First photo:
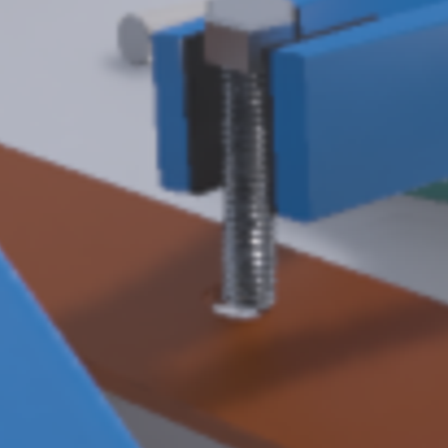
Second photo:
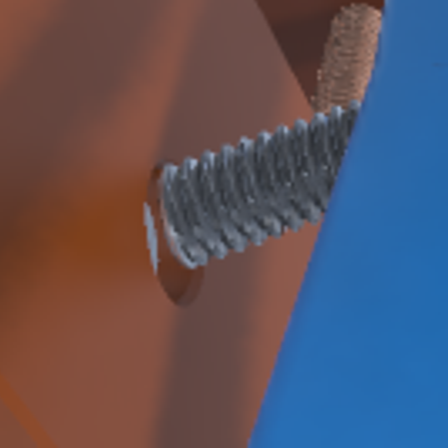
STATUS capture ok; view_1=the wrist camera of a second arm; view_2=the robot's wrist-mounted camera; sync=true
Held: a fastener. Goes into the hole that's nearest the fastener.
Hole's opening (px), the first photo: (237, 300)
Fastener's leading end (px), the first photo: (249, 299)
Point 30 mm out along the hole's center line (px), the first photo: (260, 62)
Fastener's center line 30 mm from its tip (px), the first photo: (249, 69)
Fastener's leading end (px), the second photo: (175, 218)
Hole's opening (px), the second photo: (176, 231)
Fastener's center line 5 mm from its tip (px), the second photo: (262, 187)
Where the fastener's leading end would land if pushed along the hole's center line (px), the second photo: (166, 220)
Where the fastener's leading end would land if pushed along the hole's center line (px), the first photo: (248, 303)

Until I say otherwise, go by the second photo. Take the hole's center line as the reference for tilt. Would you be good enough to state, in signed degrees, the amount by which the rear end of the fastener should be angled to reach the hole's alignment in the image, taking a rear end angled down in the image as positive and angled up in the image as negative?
+5°

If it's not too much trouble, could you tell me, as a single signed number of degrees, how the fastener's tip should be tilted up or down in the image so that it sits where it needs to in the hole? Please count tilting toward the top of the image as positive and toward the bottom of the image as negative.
+5°

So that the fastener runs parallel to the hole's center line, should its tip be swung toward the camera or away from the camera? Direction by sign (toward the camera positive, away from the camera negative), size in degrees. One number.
-6

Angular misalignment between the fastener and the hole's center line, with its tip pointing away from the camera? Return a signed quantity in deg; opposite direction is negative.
-6

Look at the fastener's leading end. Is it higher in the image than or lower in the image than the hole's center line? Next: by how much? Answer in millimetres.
Higher, 1 mm

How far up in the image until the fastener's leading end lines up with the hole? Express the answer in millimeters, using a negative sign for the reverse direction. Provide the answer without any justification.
-1

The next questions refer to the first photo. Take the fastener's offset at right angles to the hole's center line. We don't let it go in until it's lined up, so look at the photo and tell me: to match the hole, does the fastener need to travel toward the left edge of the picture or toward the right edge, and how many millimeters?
Toward the left edge, 1 mm

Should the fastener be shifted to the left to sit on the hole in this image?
Yes
